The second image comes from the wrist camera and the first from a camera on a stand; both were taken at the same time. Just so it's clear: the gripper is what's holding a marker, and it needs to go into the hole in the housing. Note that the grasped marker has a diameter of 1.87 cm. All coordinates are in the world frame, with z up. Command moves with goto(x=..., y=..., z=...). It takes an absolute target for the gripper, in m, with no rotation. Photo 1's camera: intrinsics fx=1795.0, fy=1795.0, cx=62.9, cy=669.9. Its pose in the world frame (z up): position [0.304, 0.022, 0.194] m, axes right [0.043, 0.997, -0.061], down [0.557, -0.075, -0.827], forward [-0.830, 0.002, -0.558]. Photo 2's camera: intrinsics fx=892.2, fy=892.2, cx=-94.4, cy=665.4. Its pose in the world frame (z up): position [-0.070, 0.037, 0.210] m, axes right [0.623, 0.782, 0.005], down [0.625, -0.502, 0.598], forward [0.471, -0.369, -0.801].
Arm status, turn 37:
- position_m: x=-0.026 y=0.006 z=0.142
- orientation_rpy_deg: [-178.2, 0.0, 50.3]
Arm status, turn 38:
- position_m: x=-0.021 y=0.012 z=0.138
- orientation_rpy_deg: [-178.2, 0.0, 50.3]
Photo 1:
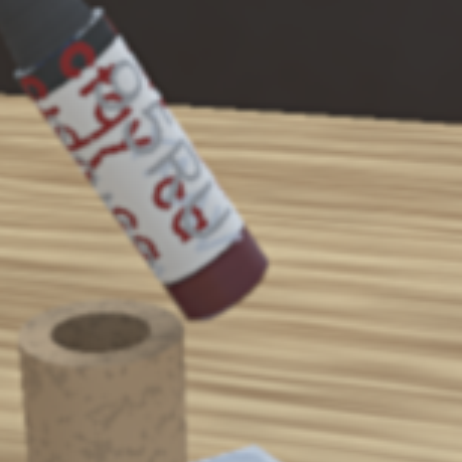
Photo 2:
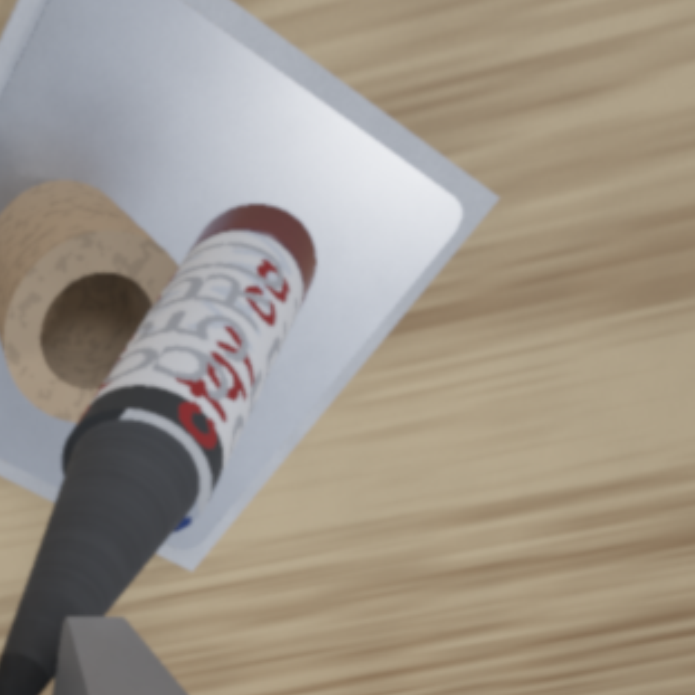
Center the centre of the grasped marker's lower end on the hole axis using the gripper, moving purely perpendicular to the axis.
goto(x=-0.024, y=-0.012, z=0.138)

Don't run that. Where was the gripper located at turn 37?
x=-0.026 y=0.006 z=0.142

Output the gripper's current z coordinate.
0.138 m

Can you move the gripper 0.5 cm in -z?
goto(x=-0.021, y=0.012, z=0.133)
